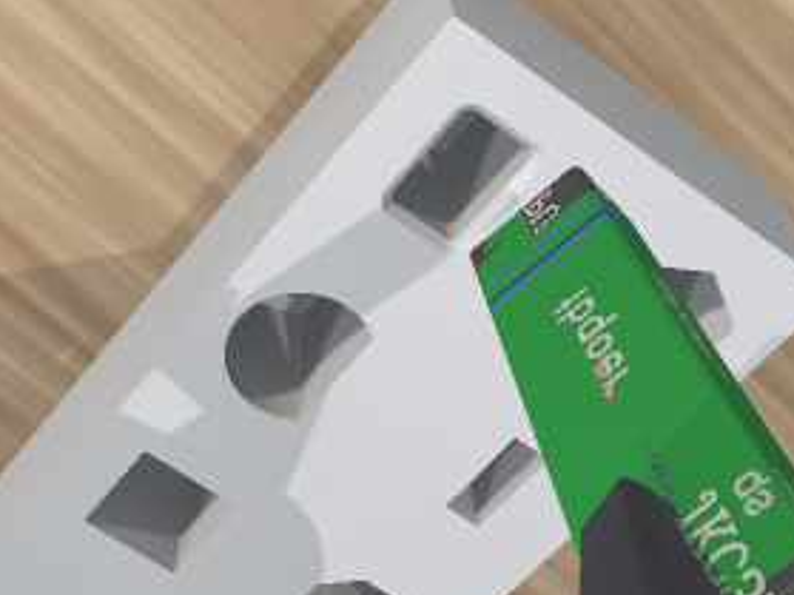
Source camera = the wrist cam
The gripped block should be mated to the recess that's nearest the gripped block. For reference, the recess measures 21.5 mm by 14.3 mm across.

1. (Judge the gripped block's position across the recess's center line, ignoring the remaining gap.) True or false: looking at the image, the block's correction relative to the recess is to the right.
False
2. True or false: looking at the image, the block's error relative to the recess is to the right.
True
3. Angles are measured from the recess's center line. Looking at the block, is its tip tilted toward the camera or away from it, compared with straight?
away
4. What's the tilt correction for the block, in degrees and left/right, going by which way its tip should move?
5° right
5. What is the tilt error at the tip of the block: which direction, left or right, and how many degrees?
Left, 5°
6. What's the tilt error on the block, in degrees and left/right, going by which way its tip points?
5° left
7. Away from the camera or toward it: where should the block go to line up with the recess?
Away from it
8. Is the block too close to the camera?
Yes.
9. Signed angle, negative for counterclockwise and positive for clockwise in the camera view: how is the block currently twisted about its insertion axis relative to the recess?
10°
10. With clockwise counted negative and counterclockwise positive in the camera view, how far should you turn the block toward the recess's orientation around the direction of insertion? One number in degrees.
+10°
